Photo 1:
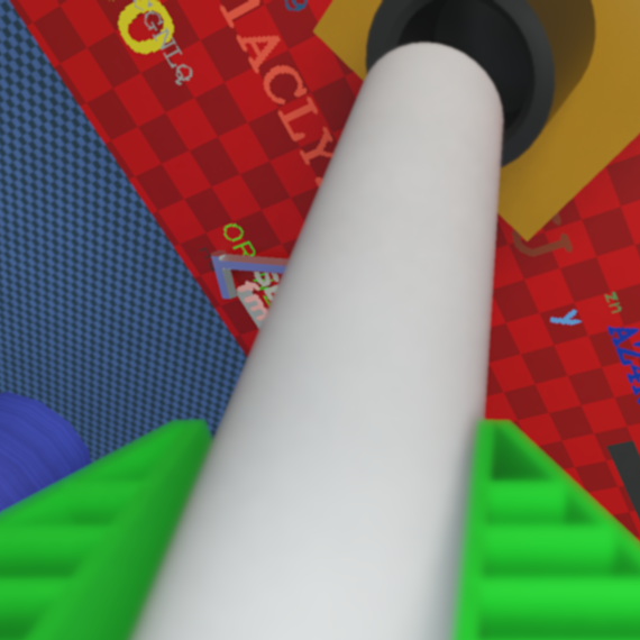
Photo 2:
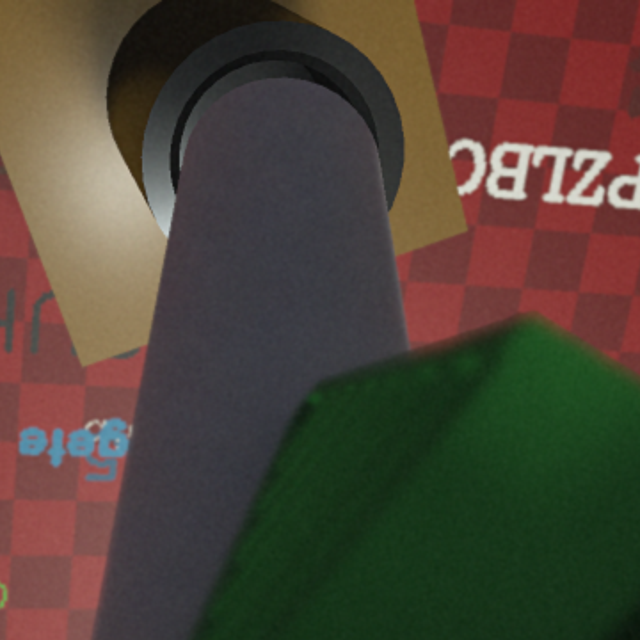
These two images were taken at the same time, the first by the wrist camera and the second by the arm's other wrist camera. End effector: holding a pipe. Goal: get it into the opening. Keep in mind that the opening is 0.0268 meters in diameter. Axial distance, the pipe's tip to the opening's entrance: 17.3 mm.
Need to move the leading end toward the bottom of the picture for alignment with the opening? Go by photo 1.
No

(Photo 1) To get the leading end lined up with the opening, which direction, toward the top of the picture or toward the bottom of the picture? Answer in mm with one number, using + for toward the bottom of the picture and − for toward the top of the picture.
-3.5

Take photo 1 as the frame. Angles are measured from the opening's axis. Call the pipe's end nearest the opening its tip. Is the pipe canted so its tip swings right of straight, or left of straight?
Left

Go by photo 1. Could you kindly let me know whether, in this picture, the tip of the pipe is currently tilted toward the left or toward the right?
The tip is tilted toward the left.

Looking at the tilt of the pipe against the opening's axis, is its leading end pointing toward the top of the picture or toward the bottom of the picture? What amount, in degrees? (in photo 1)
Up, 7°

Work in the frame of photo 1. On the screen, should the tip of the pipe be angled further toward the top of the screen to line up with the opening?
No
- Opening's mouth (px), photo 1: (458, 76)
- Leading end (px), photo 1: (430, 119)
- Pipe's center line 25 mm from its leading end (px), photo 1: (416, 183)
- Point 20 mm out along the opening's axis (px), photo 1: (424, 102)
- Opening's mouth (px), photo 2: (275, 159)
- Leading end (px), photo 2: (281, 175)
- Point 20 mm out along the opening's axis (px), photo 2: (308, 192)
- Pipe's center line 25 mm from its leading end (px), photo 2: (280, 253)
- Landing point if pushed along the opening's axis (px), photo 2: (254, 148)
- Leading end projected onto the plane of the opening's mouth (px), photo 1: (459, 95)

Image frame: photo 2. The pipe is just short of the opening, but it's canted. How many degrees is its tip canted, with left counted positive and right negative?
-13°

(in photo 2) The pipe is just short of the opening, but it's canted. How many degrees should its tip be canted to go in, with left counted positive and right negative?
+13°
